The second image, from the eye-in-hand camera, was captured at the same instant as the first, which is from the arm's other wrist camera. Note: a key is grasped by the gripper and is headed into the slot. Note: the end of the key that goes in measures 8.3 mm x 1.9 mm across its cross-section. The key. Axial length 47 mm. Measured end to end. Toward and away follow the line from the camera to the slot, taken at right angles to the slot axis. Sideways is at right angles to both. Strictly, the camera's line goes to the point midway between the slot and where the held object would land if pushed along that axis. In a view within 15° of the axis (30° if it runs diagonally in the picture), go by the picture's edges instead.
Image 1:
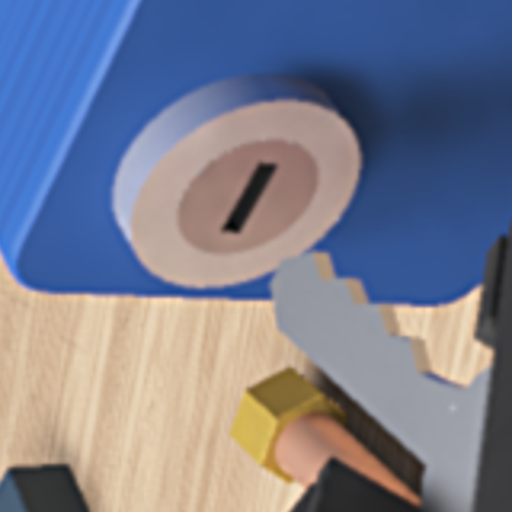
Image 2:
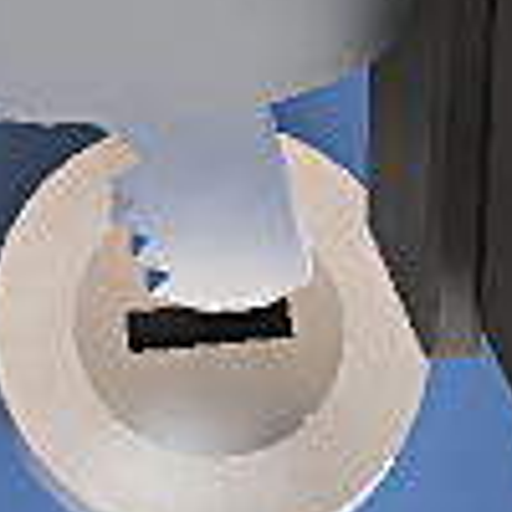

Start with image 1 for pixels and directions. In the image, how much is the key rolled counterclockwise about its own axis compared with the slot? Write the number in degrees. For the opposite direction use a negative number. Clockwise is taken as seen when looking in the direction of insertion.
-5
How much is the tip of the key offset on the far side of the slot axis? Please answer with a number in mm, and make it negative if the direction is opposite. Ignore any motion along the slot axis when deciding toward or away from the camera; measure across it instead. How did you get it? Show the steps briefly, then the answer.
Image 1: tip at [283, 272], slot at [249, 198]
Image 2: tip at [233, 291], slot at [208, 324]
Let g be the gap along the axis, d the offset away from image 1's camera, and s the offset to the right in image 1
s ≈ -1.0 mm
In image 1 it looks 7.3 mm out along the axis: 0.77 g + 0.64 d = 7.3
In image 2 it looks 1.9 mm out along the axis: 0.31 g + 0.92 d + 0.25 s = 1.9
Solving: g = 10.5 mm, d = -1.2 mm
Answer: -1.2
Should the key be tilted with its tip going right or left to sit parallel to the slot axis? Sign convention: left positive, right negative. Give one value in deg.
-12
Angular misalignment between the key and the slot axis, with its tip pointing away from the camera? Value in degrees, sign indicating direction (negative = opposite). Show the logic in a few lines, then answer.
If it were straight, the key would be seen about 53° from end-on
It's seen about 49° from end-on
Its tail end leans 53 - 49 = 4° toward the camera, so its tip points away from the camera
Answer: +4
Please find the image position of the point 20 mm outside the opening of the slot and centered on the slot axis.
[344, 346]
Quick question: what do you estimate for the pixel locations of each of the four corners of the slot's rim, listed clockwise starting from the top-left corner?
[258, 161], [279, 164], [239, 233], [219, 231]
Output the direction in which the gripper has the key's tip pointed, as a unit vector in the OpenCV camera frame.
[-0.68, -0.53, 0.50]
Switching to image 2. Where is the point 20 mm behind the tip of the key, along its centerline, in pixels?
[175, 130]
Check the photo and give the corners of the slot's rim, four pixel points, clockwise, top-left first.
[123, 311], [286, 295], [293, 337], [130, 353]
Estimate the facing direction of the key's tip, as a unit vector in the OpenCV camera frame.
[0.23, 0.49, 0.84]
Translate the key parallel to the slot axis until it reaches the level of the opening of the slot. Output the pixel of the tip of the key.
[212, 353]
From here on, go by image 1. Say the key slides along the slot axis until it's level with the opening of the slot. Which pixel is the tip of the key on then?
[235, 196]
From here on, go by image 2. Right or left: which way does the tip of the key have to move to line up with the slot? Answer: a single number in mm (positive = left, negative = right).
+0.7
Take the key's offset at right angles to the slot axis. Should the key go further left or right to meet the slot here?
left
